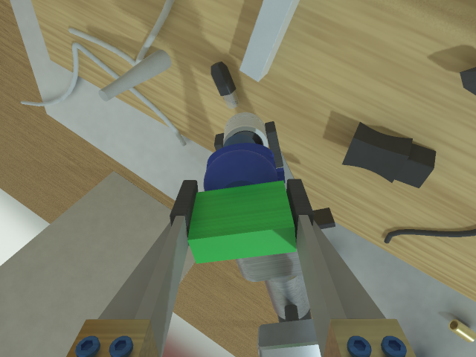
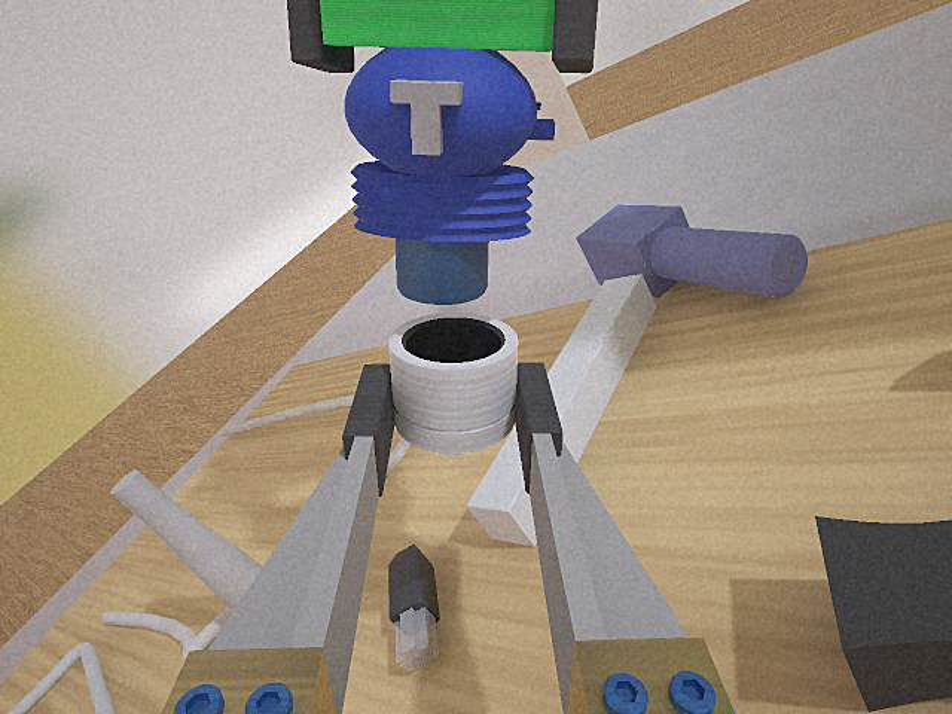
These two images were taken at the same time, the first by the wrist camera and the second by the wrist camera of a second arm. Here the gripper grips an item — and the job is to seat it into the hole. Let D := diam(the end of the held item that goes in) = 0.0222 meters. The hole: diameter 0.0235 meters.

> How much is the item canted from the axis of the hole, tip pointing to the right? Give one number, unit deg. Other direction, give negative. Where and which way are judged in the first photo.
-1

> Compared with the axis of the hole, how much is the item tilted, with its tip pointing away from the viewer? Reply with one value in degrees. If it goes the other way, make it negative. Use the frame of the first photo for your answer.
1

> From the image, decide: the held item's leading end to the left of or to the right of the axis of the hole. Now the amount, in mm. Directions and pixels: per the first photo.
4 mm left

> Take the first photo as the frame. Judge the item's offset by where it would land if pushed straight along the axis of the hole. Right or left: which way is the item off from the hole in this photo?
It's off to the left.

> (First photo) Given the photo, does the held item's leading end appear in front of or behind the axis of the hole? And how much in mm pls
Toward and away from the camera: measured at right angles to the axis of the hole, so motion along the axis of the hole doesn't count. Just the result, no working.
5 mm in front

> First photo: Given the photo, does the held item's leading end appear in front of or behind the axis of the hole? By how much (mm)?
5 mm in front
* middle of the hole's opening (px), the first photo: (245, 146)
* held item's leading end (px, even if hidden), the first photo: (239, 148)
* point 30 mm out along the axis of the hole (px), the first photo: (246, 171)
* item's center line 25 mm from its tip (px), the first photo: (240, 169)
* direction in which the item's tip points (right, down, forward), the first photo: [-0.02, -0.57, 0.82]
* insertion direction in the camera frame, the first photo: [0.00, -0.59, 0.81]
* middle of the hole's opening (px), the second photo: (453, 338)
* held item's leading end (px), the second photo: (442, 288)
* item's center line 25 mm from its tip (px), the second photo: (442, 184)
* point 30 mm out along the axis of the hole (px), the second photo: (451, 216)
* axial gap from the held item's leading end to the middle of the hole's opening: 11 mm
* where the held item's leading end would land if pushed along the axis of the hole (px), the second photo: (443, 328)
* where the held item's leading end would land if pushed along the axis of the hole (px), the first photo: (239, 140)
